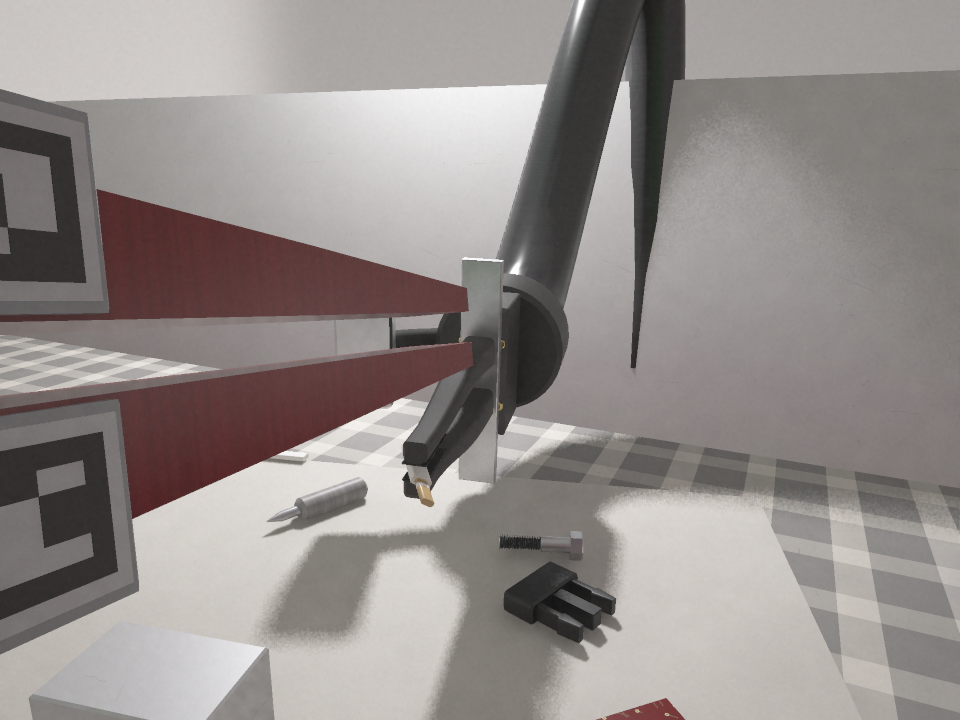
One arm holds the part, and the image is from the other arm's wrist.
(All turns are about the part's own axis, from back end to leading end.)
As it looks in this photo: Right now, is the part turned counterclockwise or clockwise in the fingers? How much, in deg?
clockwise, 30°
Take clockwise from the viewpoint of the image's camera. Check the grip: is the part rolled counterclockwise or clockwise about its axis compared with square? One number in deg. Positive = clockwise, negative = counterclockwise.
+30
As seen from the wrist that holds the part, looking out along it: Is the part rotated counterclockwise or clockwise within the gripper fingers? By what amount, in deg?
counterclockwise, 30°
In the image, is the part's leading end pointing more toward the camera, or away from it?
toward
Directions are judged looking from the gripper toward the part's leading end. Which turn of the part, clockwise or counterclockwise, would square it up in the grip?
clockwise
